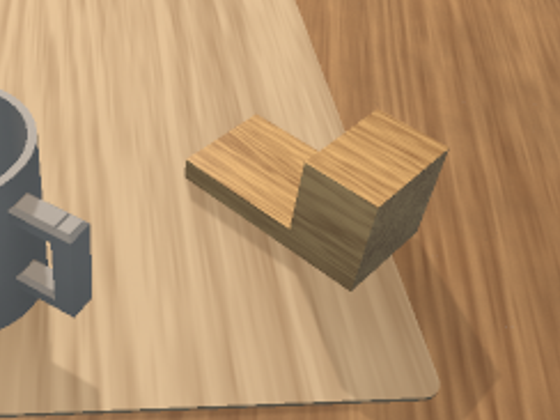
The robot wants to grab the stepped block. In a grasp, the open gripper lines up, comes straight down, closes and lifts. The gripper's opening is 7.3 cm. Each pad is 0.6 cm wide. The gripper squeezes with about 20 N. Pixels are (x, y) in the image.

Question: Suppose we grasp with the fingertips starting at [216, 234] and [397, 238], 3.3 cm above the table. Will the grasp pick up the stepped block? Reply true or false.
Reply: false
